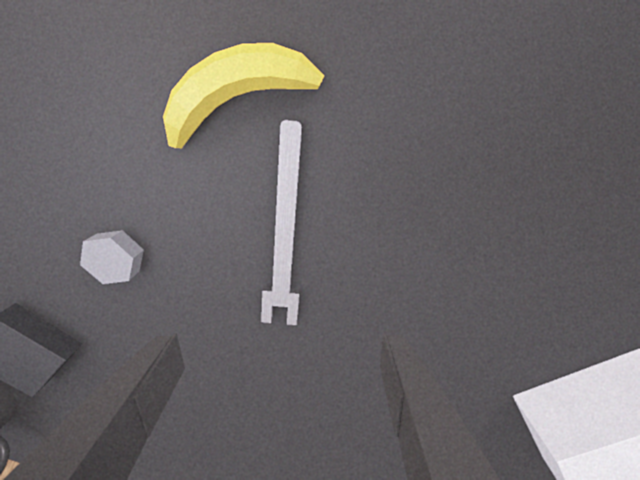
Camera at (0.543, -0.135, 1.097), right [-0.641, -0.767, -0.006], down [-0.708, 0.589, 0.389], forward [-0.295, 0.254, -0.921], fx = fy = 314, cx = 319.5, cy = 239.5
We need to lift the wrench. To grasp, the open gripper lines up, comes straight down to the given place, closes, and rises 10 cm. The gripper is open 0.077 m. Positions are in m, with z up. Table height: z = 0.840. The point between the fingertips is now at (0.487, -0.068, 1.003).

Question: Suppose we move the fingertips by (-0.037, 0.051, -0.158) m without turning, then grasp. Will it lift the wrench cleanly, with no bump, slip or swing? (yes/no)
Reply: yes
